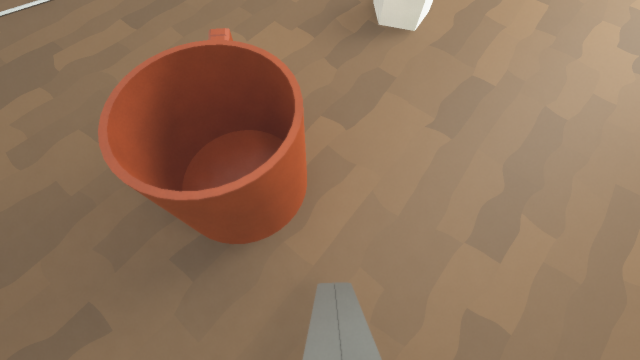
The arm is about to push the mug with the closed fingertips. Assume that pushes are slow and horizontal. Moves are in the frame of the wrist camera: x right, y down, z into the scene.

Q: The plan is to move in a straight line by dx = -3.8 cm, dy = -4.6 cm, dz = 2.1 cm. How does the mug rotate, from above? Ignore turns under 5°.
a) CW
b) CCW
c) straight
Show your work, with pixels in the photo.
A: The push goes from (334, 285) to (258, 180).
In the photo, it goes mostly up.
The center of mass is at (232, 150). Projected to the push's height, it's at (225, 138).
The push's line passes through the center of mass.
Pushing up, through the center of mass, slides it with almost no turn.
Answer: c

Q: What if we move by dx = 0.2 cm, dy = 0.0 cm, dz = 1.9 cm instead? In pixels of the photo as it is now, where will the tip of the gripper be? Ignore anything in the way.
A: (335, 271)

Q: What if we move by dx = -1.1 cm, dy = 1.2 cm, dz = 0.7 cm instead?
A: (309, 305)
